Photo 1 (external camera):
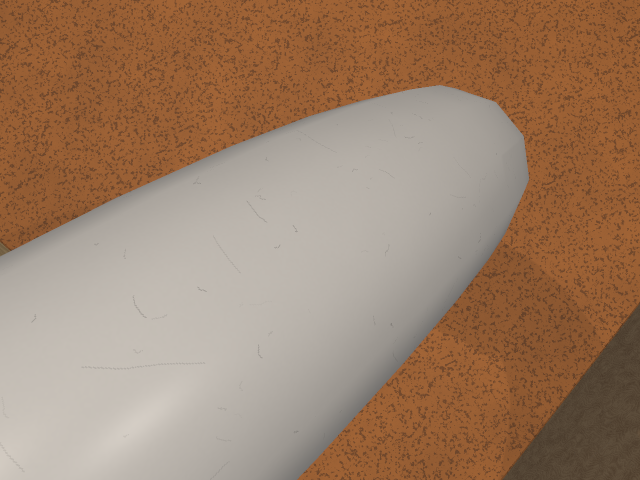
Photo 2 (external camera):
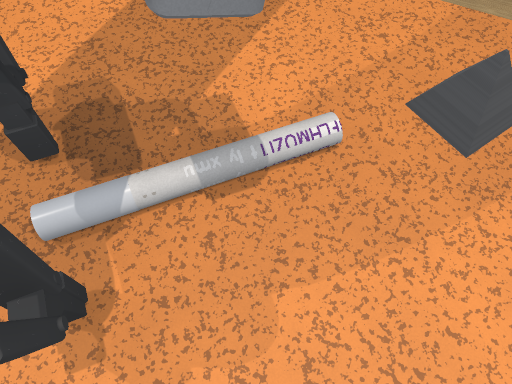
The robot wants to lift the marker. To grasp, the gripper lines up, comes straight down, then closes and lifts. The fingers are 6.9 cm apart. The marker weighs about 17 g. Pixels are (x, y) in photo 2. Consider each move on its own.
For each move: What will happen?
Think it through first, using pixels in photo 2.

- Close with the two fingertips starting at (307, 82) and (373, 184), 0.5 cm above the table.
Way in: clear.
The fingers overlap it by 1.1 cm from their tips.
Width at the pads: 1.5 cm
Once gripped, the pads press on it head-on.
Weight: about 17 g
Center of mass: (197, 171), 7.0 cm horizontally from the middle of where it's gripped
The pads can hold that.
Answer: It's held firmly, and lifts cleanly.

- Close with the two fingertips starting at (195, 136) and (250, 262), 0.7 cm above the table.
Way in: clear.
The fingers overlap it by 0.9 cm from their tips.
Width at the pads: 1.5 cm
Once gripped, the pads press on it head-on.
Weight: about 17 g
Center of mass: (197, 171), 0.6 cm horizontally from the middle of where it's gripped
The pads can hold that.
Answer: It's held firmly, and lifts cleanly.

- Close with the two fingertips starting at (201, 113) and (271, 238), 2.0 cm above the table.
Way in: clear.
Between the pads: nothing. They close 0.4 cm short of it.
Answer: The fingers miss it, and close on air.

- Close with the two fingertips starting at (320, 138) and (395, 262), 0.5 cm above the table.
Way in: a finger hits the marker at (334, 118).
Answer: A finger hits the marker on the way in.

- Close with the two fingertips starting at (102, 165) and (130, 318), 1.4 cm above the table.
Way in: clear.
The fingers overlap it by 0.2 cm from their tips.
They only catch its edge, so the first finger pushes it aside.
Answer: A finger catches its edge, and pushes it aside.
